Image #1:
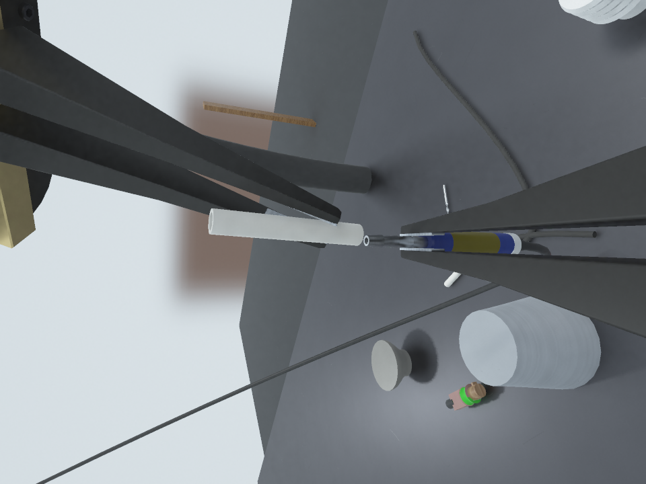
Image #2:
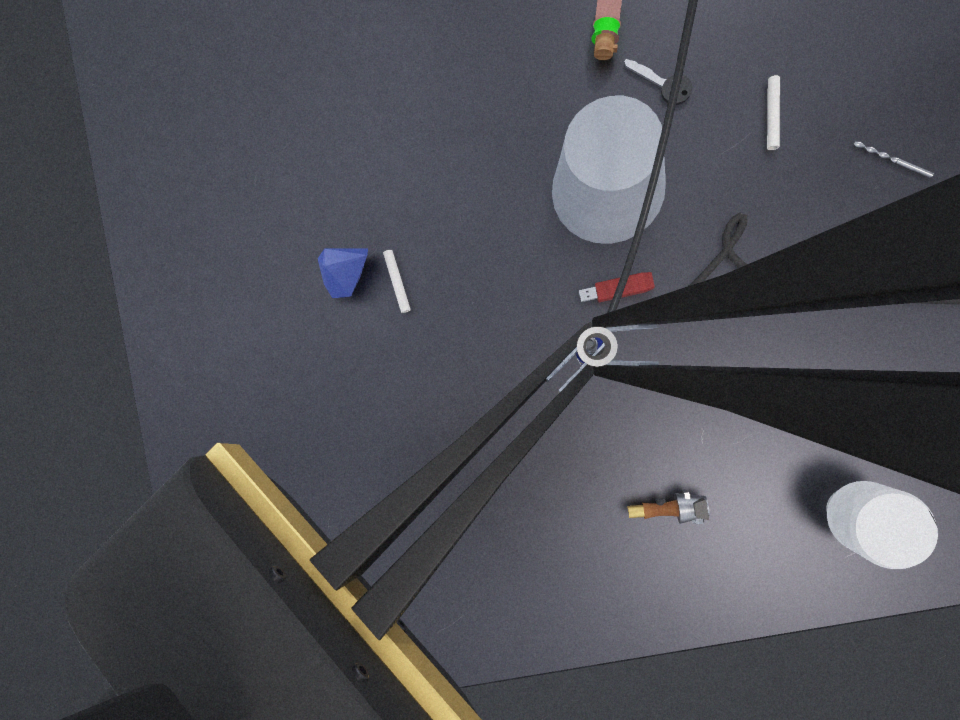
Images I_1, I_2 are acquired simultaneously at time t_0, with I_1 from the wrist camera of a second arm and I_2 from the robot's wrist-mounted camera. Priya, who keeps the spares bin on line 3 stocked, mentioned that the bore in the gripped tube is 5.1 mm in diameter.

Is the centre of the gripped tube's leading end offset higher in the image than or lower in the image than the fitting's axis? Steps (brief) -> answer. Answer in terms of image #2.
Leading end at (595, 346), fitting at (589, 343)
Gap along the axis ≈ 3.0 mm
Pushed straight on, it lands at (595, 347)
Its miss has a component of 4.1 px down in the image
Scale that way ≈ 3.55 px/mm
Offset = 4.1 / 3.55 = 1.2 mm
=> lower
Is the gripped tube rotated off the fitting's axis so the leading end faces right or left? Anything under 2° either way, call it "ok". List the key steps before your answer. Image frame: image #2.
Leading end at (595, 346)
30 mm back along its center line: (596, 346)
If it were straight, that would be at (596, 337)
The difference has a component of 0.2 px left
At about 4.6 px/mm, that's 0.2 / 4.6 = 0.0 mm
Its rear end leans asin(0.0 / 30) = 0° that way
=> ok
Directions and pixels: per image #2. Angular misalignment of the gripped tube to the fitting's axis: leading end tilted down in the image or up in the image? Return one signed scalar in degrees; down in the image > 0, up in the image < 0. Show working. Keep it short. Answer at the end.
Leading end at (595, 346)
30 mm back along its center line: (596, 346)
If it were straight, that would be at (596, 337)
The difference has a component of 9.2 px down in the image
At about 4.49 px/mm, that's 9.2 / 4.49 = 2.0 mm
Its rear end leans asin(2.0 / 30) = 4° that way, so its leading end points up in the image
=> -4
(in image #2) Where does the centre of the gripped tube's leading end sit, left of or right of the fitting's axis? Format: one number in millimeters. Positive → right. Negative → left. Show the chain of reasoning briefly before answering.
Leading end at (595, 346), fitting at (589, 343)
Gap along the axis ≈ 3.0 mm
Pushed straight on, it lands at (595, 347)
Its miss has a component of 5.6 px right
Scale that way ≈ 3.63 px/mm
Offset = 5.6 / 3.63 = 1.5 mm
=> 1.5
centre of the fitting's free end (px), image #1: (366, 240)
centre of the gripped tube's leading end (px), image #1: (358, 234)
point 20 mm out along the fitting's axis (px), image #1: (312, 239)
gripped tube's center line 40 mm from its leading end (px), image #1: (243, 224)
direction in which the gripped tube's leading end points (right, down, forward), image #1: [0.89, 0.07, 0.45]
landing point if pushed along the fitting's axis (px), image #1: (366, 235)
